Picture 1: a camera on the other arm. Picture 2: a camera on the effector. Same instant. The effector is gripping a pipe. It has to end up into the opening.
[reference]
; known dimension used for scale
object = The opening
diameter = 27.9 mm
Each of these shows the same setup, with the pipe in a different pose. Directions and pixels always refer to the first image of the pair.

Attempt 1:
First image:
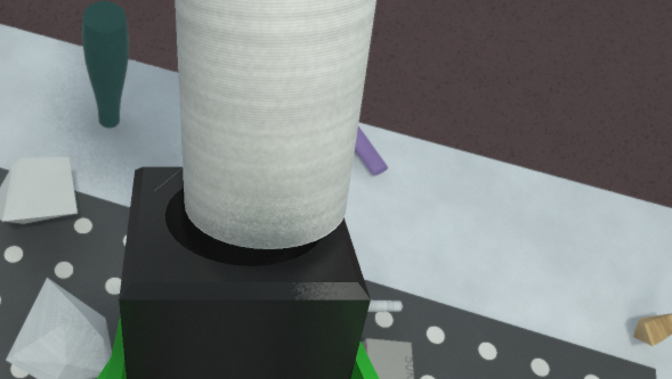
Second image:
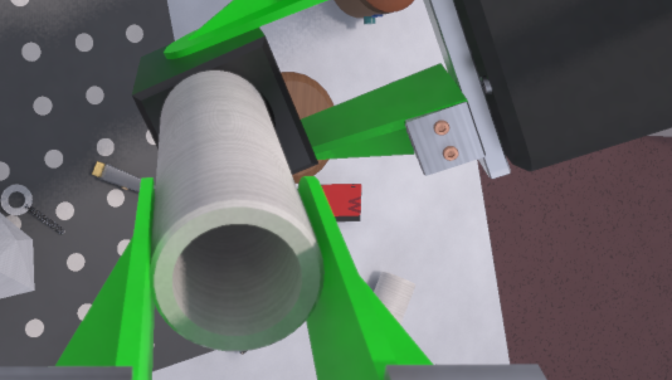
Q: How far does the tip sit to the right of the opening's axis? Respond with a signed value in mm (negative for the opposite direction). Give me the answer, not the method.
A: 3

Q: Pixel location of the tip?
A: [264, 201]

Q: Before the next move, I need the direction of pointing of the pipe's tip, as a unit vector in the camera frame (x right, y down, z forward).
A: [0.04, 0.77, 0.63]

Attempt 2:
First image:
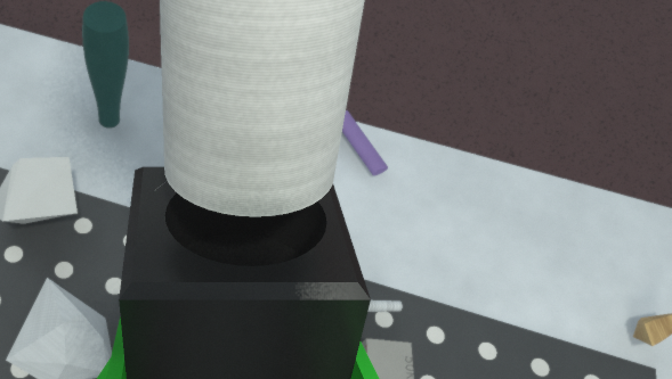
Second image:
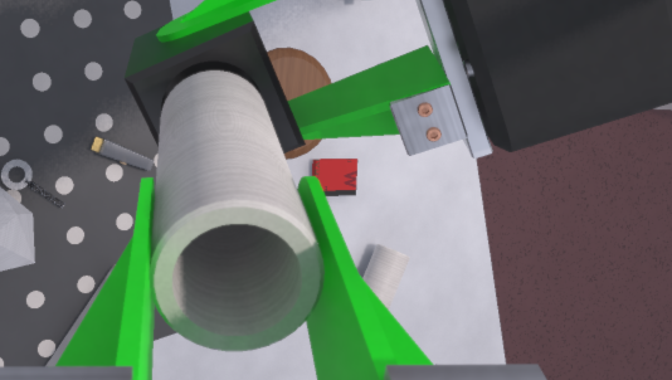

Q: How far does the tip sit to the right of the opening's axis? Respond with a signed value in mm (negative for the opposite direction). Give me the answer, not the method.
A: 0

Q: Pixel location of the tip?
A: [248, 168]

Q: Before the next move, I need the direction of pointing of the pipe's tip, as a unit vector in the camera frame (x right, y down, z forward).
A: [0.00, 0.76, 0.65]

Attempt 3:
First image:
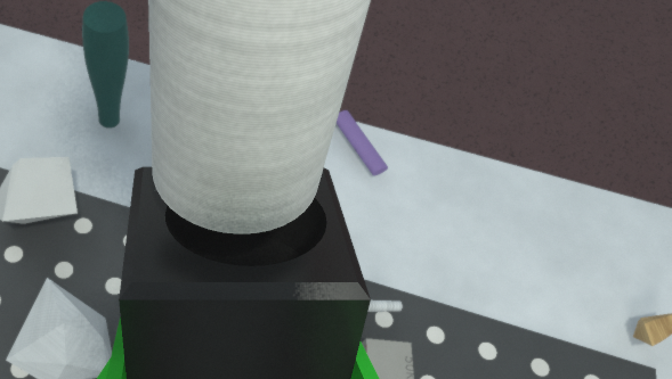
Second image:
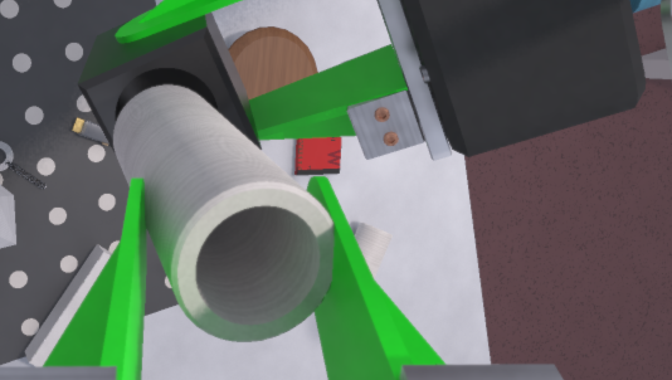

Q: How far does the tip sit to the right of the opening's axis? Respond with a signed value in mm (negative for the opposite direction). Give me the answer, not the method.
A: -2

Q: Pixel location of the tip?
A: [235, 169]

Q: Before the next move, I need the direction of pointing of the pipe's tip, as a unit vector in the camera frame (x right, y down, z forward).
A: [-0.03, 0.59, 0.81]
